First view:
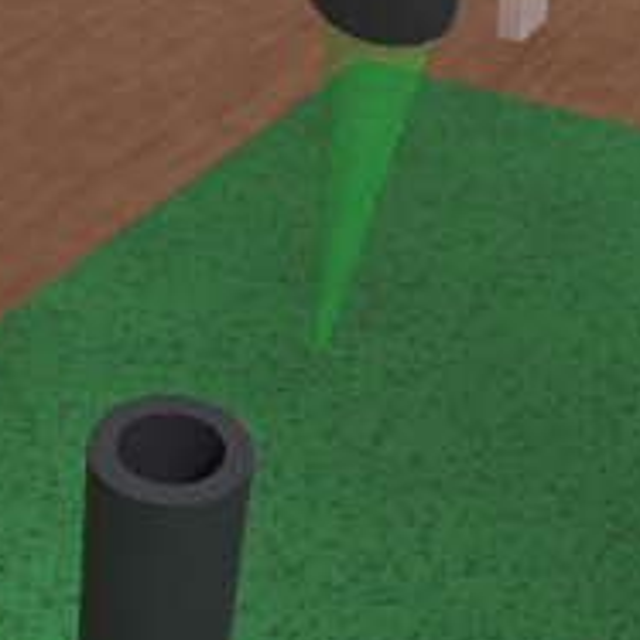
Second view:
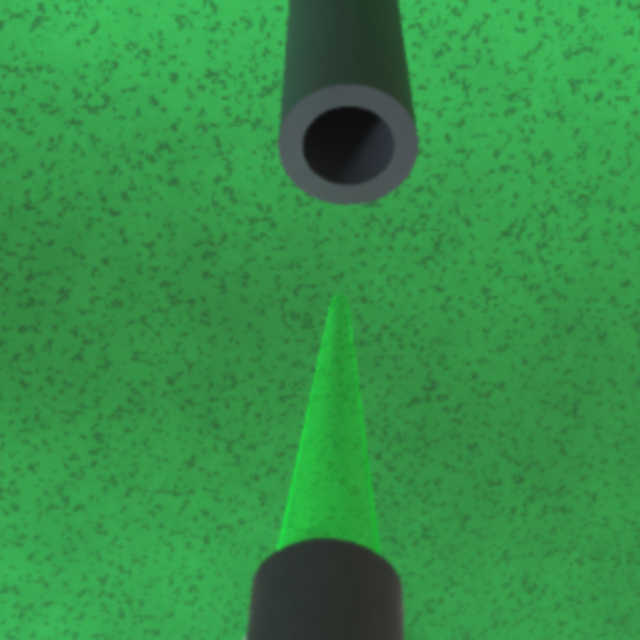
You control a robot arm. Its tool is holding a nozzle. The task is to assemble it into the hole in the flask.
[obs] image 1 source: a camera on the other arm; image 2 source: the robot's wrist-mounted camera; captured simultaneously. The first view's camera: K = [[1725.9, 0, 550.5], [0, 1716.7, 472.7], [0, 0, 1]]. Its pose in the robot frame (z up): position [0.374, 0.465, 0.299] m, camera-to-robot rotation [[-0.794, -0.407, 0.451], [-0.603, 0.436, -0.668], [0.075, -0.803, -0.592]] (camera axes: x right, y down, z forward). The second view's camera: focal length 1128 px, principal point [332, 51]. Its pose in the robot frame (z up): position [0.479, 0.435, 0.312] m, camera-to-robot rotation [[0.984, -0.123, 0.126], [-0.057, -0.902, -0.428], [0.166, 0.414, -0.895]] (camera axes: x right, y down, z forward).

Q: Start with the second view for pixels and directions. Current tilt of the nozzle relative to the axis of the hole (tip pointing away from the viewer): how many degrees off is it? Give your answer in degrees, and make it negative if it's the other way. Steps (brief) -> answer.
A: Tip at [339, 300]
30 mm back along its center line: [332, 467]
If it were straight, that would be at [342, 468]
The difference has a component of 0.7 px toward the viewer
At about 6.46 px/mm, that's 0.7 / 6.46 = 0.1 mm
Its back end leans asin(0.1 / 30) = 0° that way
Answer: 0
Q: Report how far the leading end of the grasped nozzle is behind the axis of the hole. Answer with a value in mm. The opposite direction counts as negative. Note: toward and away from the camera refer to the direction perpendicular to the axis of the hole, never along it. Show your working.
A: The second view: tip at [339, 300], hole at [348, 146]
The first view: tip at [316, 344], hole at [171, 448]
Let g be the gap along the axis, d the offset away from the second view's camera, and s the offset to the right in the second view
s ≈ -1.7 mm
In the second view it looks 21.2 mm out along the axis: 0.51 g + 0.86 d + 0.01 s = 21.2
In the first view it looks 14.0 mm out along the axis: 0.74 g + 0.47 d + 0.48 s = 14.0
Solving: g = 7.0 mm, d = 20.5 mm
Answer: 20.5
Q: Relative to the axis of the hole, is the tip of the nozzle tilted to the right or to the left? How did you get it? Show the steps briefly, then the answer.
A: Tip at [339, 300]
30 mm back along its center line: [332, 467]
If it were straight, that would be at [342, 468]
The difference has a component of 9.8 px to the left
At about 8.78 px/mm, that's 9.8 / 8.78 = 1.1 mm
Its back end leans asin(1.1 / 30) = 2° that way, so its tip points to the right
Answer: right
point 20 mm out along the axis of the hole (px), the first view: [183, 311]
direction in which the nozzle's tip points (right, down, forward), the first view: [-0.23, 0.71, 0.67]
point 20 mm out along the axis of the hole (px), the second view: [351, 232]
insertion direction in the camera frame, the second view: [0.00, -0.44, 0.90]
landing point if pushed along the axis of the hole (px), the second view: [339, 269]
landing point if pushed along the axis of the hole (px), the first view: [310, 388]
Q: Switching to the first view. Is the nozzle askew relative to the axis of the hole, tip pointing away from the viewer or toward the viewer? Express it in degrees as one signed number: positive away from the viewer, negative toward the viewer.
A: 2
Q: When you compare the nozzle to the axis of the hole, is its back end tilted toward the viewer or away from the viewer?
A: toward
